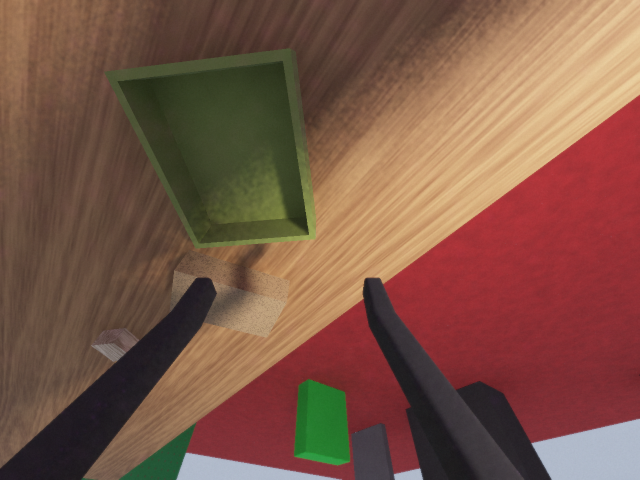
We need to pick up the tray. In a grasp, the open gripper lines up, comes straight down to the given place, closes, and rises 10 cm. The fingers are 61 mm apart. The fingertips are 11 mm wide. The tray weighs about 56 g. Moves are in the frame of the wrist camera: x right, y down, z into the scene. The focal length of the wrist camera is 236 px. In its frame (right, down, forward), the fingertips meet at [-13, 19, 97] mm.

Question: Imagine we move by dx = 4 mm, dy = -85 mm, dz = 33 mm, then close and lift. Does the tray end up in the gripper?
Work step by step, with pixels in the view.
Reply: Open fingertips: [248, 120] and [360, 120]
Their height above the table: 17 mm
Way in: clear.
The fingers overlap it by 11 mm from their tips.
Width at the pads: 3 mm
Once gripped, the pads press on it head-on.
Weight: about 56 g
Center of mass: [240, 162], 46 mm horizontally from the middle of where it's gripped
The pads can hold that.
Answer: Yes

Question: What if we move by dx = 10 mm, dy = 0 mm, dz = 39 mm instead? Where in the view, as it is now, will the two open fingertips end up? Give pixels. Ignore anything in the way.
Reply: [262, 273] and [368, 273]

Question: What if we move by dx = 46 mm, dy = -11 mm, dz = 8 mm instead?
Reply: [325, 258] and [463, 258]
